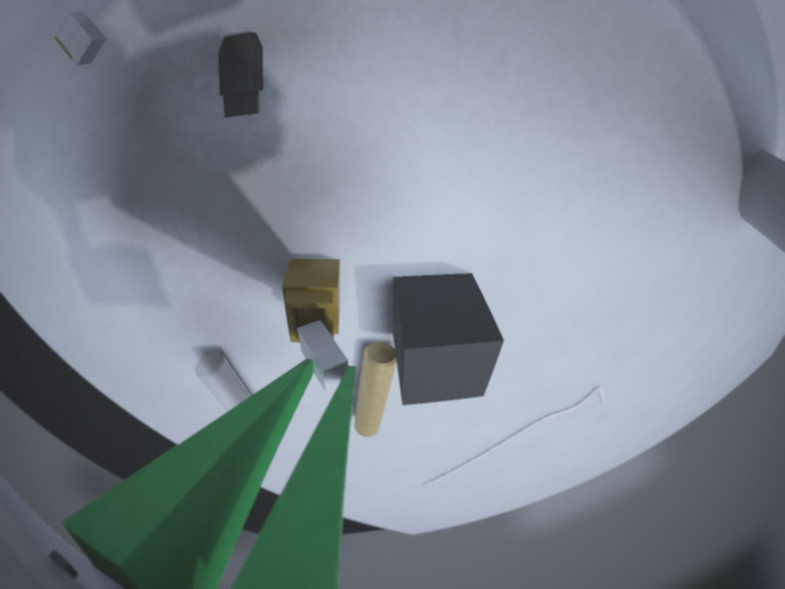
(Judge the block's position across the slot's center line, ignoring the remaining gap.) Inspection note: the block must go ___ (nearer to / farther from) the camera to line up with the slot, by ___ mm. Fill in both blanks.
Nearer to, 4 mm
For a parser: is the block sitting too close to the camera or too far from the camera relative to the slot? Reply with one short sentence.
It is too far from the camera.
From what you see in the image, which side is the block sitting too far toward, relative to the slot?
The right
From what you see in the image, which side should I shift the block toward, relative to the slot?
The left
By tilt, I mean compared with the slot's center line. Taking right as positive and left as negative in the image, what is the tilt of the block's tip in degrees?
-28°
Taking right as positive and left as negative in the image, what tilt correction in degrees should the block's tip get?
28°
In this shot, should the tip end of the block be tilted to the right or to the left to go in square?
It should be tilted to the right.
